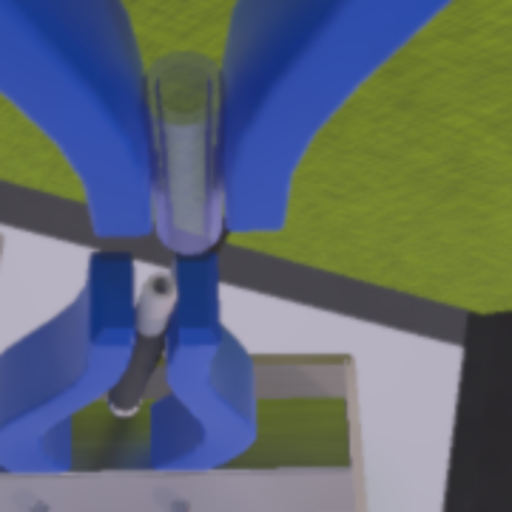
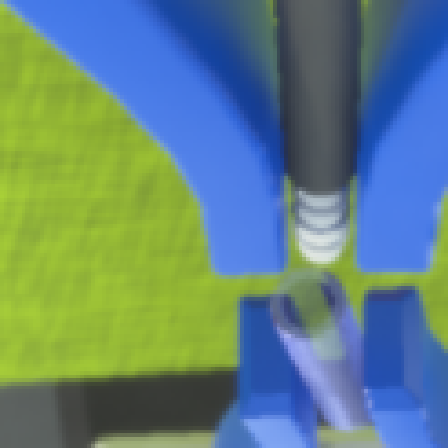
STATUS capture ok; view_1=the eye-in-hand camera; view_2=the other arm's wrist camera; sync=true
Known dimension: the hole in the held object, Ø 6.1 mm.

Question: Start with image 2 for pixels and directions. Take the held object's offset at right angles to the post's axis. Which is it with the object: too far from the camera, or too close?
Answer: Too far from the camera, 1.6 mm.

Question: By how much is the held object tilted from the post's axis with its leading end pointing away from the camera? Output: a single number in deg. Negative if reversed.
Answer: -1
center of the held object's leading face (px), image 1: [189, 224]
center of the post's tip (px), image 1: [161, 285]
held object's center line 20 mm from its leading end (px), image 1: [186, 167]
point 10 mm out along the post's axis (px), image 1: [167, 265]
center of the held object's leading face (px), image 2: [308, 303]
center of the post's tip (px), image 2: [321, 242]
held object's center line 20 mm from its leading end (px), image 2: [330, 353]
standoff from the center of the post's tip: 23.3 mm
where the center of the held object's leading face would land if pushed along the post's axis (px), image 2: [305, 227]
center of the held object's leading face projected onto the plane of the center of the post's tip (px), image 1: [171, 275]
